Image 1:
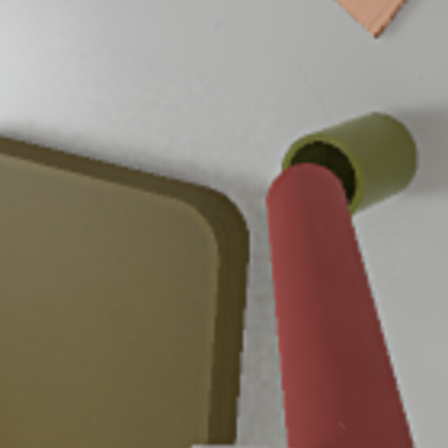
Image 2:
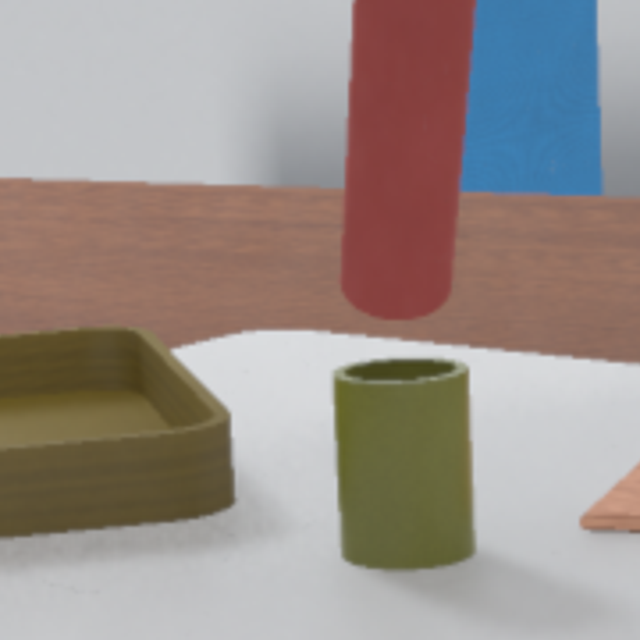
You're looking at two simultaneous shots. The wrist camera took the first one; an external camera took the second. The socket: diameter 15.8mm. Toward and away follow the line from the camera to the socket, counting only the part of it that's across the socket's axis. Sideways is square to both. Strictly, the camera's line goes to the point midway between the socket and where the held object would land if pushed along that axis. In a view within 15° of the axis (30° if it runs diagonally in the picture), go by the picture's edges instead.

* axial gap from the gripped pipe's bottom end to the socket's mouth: 12.9 mm
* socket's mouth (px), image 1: [321, 179]
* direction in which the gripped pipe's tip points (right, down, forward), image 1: [0.00, -0.31, 0.95]
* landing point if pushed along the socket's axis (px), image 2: [400, 375]
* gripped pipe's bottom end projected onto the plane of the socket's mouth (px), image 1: [336, 187]
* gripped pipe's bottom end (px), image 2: [395, 283]
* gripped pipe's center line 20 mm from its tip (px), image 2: [403, 170]
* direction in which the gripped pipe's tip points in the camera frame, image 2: [0.05, 0.71, 0.70]
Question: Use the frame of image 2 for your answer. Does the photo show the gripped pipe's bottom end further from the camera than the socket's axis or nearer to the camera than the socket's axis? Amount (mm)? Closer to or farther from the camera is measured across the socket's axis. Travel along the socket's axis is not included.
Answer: 3.7 mm nearer
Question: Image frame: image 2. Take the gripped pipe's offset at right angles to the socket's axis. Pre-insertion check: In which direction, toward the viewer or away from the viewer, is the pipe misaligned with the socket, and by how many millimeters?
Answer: Toward the viewer, 3.7 mm
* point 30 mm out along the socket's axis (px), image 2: [390, 156]
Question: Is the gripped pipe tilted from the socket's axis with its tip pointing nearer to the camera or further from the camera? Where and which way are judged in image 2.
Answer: further
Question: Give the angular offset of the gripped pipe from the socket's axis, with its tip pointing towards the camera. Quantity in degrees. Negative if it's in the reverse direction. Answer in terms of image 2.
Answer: -33
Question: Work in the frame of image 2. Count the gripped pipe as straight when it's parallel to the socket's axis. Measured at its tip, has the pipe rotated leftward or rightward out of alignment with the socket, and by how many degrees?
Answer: Leftward, 5°
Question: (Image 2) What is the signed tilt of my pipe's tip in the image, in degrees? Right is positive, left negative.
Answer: -5°
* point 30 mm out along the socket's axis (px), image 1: [243, 212]
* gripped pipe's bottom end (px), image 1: [305, 201]
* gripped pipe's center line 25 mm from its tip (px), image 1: [314, 250]
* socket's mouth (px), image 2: [400, 369]
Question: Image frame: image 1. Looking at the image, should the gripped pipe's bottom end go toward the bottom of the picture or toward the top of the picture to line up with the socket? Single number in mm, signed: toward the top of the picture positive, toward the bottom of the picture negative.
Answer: +2.7
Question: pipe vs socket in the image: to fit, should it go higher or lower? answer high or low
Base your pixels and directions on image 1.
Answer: high
